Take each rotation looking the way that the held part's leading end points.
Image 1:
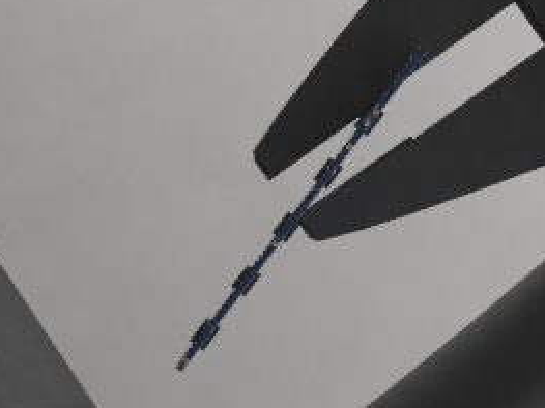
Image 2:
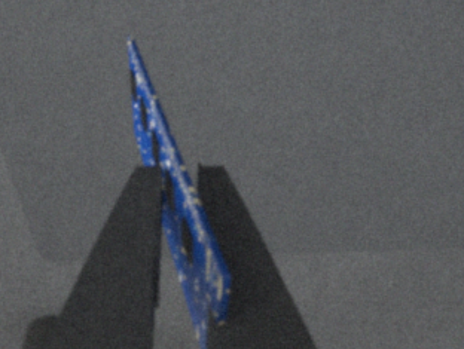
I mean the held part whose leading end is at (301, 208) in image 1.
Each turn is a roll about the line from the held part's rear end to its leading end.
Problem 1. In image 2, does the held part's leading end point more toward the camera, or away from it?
toward
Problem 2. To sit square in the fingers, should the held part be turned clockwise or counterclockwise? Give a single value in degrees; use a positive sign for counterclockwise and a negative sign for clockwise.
+17
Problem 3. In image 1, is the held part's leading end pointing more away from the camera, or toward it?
toward
